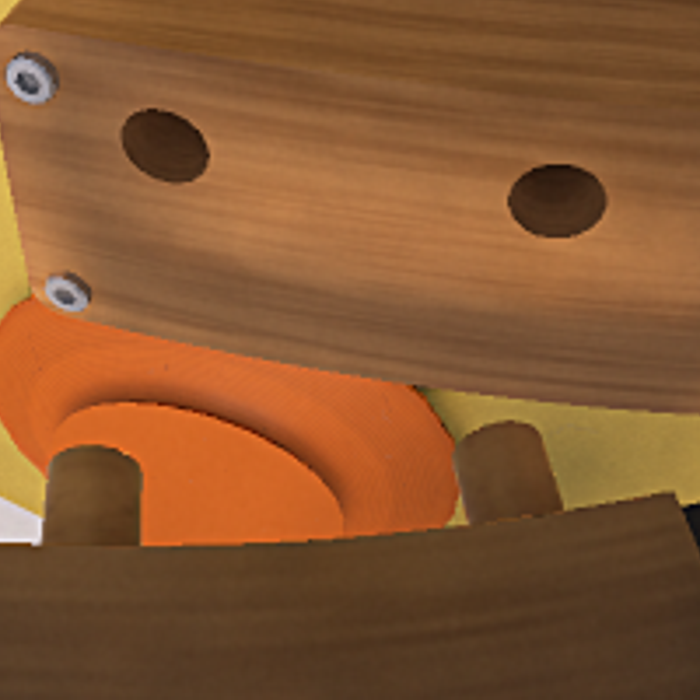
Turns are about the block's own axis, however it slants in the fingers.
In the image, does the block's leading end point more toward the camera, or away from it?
Away
